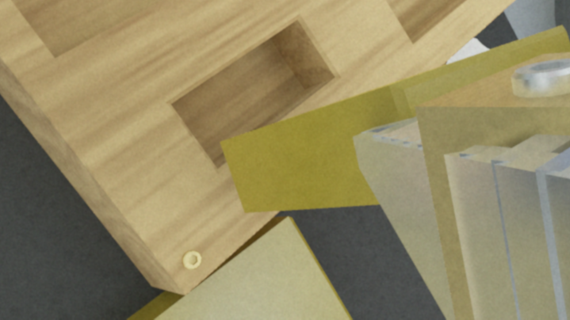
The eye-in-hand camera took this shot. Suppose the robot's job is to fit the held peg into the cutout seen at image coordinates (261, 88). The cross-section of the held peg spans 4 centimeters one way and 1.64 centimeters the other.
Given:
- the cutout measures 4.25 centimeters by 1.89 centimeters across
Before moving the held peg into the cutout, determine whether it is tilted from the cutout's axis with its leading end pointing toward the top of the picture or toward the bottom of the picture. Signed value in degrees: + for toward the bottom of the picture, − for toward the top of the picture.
0.0

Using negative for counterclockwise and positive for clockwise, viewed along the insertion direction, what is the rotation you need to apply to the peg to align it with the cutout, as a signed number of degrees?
-17.1°

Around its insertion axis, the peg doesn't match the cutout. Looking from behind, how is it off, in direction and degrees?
Clockwise by 17.1°

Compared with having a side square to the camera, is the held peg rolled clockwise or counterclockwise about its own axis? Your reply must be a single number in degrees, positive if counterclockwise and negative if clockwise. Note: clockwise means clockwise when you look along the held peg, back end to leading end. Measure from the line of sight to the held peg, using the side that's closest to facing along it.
7.0

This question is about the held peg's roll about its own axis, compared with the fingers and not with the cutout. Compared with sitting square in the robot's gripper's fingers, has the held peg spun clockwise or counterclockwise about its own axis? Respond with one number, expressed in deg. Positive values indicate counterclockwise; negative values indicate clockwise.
-0.5

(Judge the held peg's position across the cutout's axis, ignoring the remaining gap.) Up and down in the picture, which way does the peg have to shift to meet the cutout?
Up

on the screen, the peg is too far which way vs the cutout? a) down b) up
a

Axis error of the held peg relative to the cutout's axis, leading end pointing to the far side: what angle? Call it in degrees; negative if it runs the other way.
0.0

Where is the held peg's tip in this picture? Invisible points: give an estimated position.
(305, 148)

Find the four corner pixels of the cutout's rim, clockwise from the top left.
(171, 103), (299, 18), (337, 76), (219, 168)

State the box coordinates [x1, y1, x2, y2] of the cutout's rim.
[171, 18, 337, 168]

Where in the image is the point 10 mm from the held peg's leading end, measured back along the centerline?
(326, 143)

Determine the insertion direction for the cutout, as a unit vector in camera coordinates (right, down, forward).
[-0.55, 0.17, 0.81]

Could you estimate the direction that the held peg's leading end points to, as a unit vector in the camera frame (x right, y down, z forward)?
[-0.55, 0.17, 0.81]

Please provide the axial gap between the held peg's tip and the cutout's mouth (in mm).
12.9

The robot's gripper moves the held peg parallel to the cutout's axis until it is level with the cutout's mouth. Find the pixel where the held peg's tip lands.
(281, 154)

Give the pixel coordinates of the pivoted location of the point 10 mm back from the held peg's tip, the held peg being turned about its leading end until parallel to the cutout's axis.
(326, 143)
